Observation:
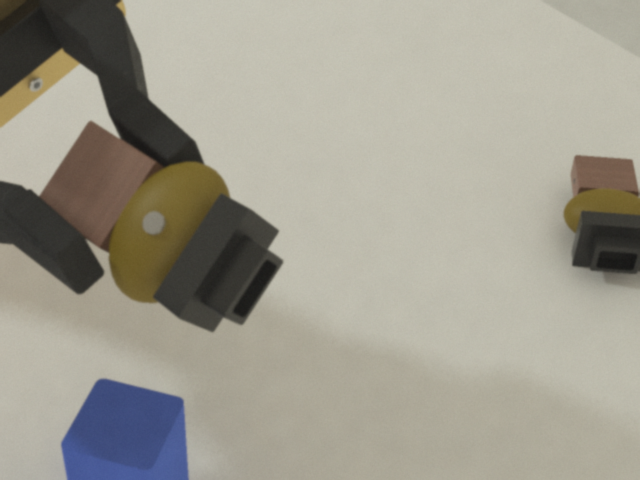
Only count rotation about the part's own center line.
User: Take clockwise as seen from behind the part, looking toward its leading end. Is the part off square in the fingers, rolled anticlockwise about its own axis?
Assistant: No
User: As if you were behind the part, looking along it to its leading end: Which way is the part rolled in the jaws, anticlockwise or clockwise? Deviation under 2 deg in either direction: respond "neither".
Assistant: Clockwise
